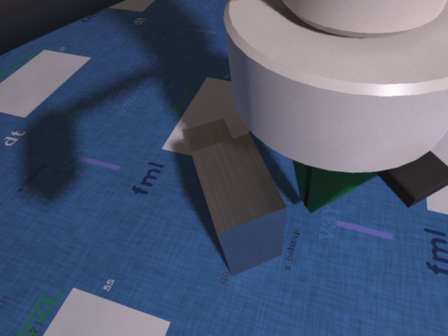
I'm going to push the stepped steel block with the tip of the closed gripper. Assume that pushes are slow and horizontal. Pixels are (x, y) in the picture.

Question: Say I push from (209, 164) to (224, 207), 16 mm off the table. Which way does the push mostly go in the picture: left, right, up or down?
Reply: down

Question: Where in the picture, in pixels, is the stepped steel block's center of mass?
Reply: (234, 194)

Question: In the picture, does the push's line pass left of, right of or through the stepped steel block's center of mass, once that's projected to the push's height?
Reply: Left of it

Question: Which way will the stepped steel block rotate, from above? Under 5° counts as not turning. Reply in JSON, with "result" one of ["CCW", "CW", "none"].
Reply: {"result": "CCW"}
